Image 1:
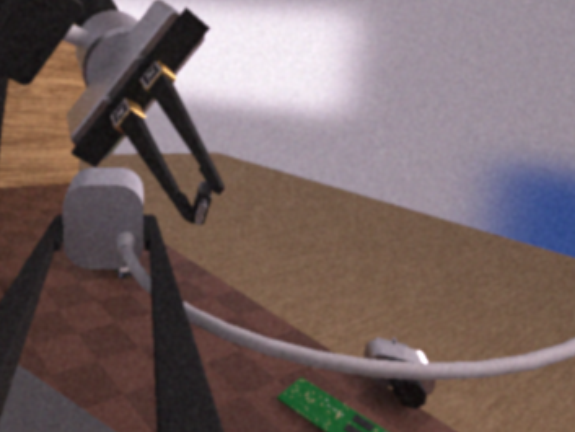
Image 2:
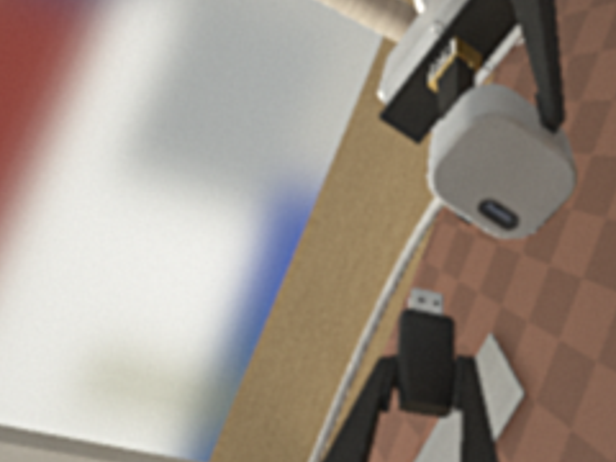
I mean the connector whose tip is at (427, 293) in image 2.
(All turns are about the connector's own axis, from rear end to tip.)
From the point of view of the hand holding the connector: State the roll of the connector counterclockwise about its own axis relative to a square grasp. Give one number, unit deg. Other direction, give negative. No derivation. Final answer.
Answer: -24
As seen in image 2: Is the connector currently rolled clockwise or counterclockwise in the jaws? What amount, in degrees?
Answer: 24° clockwise
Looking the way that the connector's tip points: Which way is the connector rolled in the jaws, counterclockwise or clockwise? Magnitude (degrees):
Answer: 24° clockwise
